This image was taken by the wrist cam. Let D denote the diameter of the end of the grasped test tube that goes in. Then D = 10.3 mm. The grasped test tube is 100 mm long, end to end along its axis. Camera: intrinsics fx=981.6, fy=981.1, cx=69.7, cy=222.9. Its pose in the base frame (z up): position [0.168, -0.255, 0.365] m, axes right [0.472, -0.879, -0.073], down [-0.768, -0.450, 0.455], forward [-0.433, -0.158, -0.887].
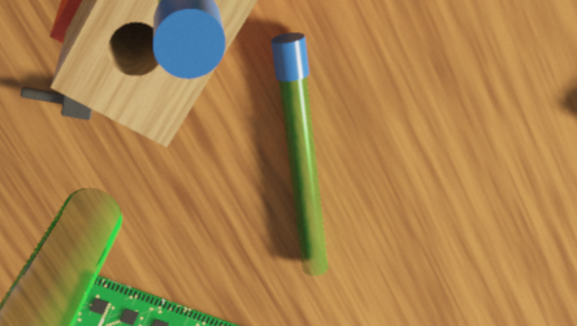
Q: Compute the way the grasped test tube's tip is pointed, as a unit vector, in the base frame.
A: [0.06, -0.17, -0.98]

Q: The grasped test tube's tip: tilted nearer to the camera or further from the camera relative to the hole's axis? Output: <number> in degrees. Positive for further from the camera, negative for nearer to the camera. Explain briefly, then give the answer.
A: Tip at (93, 213)
30 mm back along its center line: (44, 301)
If it were straight, that would be at (81, 309)
The difference has a component of 2.9 px nearer to the camera
At about 6.06 px/mm, that's 2.9 / 6.06 = 0.5 mm
Its back end leans asin(0.5 / 30) = 1° that way, so its tip points further from the camera
Answer: 1

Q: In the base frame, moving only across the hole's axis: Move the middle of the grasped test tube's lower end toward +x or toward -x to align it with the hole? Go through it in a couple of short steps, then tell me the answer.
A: Move to the right ≈ 5.6 mm, along [0.42, -0.91, 0.00]
Move further from the camera ≈ -6.3 mm, along [-0.91, -0.42, 0.00]
x: 5.6 × 0.42 + -6.3 × -0.91 = 8.1 mm
Answer: +x

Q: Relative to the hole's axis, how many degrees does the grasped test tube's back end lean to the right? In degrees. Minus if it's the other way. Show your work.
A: Tip at (93, 213)
30 mm back along its center line: (44, 301)
If it were straight, that would be at (81, 309)
The difference has a component of 38.2 px to the left
At about 7.13 px/mm, that's 38.2 / 7.13 = 5.4 mm
Its back end leans asin(5.4 / 30) = 10° that way, so its tip points to the right
Answer: -10

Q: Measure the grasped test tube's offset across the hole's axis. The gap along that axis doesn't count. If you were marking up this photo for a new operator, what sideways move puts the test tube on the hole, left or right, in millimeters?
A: Right, 5.6 mm

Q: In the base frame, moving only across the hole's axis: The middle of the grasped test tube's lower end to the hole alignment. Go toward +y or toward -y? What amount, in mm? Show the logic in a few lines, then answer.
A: Move to the right ≈ 5.6 mm, along [0.42, -0.91, 0.00]
Move further from the camera ≈ -6.3 mm, along [-0.91, -0.42, 0.00]
y: 5.6 × -0.91 + -6.3 × -0.42 = -2.4 mm
Answer: -y, 2.4 mm

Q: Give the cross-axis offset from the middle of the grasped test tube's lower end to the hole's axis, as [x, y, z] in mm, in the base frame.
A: [8.1, -2.4, 0.0]

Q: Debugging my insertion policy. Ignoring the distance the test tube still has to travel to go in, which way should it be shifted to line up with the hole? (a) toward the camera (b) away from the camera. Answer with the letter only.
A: a

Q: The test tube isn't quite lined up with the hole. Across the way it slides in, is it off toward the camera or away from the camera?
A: away

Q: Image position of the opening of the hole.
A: (135, 49)

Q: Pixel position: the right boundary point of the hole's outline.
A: (164, 51)

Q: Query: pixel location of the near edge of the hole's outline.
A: (138, 21)

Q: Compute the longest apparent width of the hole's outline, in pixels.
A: 56 px

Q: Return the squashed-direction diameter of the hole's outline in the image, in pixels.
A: 54 px

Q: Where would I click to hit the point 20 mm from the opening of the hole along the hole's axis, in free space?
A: (134, 77)

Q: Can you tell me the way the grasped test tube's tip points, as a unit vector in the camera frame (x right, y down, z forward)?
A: [0.25, -0.42, 0.87]

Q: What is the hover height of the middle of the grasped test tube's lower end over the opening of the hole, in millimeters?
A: 73.3 mm

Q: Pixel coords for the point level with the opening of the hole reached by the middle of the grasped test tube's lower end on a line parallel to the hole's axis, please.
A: (109, 73)
